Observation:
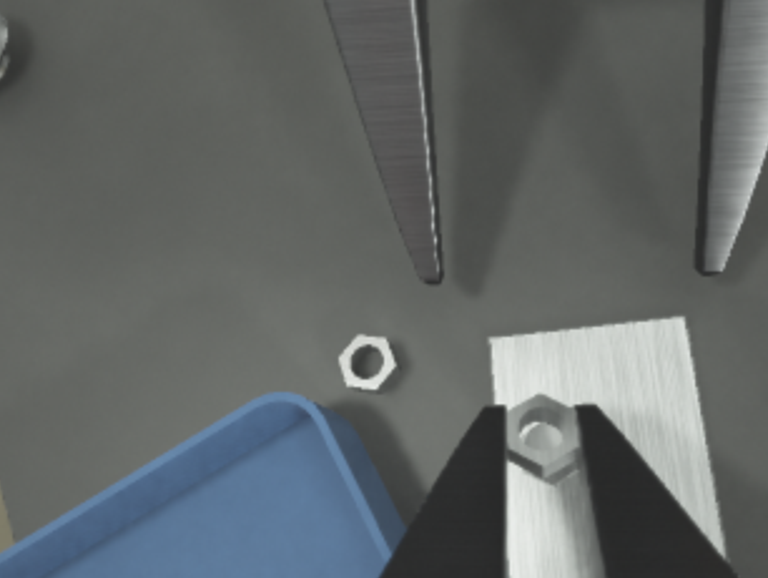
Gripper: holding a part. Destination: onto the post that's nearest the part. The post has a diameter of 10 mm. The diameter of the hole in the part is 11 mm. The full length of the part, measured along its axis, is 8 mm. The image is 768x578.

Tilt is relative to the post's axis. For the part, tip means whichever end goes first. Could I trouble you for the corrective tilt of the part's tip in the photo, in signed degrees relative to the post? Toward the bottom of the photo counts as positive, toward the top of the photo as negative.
-15°
